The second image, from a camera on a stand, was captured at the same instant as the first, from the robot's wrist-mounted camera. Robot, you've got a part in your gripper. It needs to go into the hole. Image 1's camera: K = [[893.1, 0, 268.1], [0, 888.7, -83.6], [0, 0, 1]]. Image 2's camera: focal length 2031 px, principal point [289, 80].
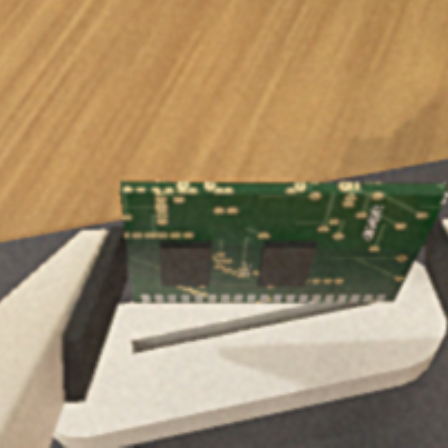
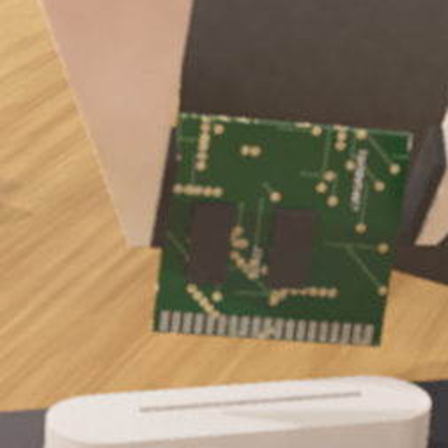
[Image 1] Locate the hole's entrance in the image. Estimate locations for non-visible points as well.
[256, 321]
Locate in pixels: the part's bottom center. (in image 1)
[265, 298]
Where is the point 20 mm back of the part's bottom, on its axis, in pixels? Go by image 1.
[274, 248]
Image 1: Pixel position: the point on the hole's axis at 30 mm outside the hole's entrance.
[255, 254]
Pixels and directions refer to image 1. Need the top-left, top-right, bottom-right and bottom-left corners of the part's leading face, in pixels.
[135, 293], [392, 293], [393, 303], [134, 304]
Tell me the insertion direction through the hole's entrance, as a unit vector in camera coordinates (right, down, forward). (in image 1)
[-0.01, 0.66, 0.75]
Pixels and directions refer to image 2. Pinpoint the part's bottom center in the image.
[266, 338]
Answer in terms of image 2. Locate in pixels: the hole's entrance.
[253, 401]
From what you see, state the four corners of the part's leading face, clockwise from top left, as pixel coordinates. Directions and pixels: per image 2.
[151, 329], [377, 344], [379, 347], [152, 332]
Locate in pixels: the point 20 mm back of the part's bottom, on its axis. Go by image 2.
[281, 230]
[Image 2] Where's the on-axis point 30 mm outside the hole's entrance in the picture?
[264, 241]
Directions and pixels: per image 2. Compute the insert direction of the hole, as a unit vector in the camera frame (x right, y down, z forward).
[-0.07, 0.96, 0.27]
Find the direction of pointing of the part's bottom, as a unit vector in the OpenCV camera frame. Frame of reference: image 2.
[-0.13, 0.96, 0.25]
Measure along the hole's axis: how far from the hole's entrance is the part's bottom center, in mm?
12.1 mm
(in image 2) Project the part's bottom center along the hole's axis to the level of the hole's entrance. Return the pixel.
[261, 401]
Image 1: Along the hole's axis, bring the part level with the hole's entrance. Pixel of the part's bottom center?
[264, 322]
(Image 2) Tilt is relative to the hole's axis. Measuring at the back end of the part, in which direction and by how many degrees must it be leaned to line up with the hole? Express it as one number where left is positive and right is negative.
+3°
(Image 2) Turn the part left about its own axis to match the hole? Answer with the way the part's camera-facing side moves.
no
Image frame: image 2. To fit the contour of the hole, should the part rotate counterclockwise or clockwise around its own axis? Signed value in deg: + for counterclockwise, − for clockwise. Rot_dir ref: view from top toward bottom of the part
10
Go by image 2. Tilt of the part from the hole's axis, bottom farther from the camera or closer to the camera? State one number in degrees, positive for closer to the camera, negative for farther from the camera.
1
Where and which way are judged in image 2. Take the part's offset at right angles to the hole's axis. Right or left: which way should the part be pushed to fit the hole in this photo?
It should be pushed to the left.
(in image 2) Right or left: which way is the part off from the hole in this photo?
It's off to the right.
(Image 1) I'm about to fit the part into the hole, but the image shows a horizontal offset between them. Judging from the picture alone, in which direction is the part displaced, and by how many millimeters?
Right, 1.5 mm.
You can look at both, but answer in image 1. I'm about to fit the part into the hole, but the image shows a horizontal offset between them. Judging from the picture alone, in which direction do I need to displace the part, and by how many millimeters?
Left, 1.5 mm.
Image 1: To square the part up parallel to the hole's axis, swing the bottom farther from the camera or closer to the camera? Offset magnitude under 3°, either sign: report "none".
none
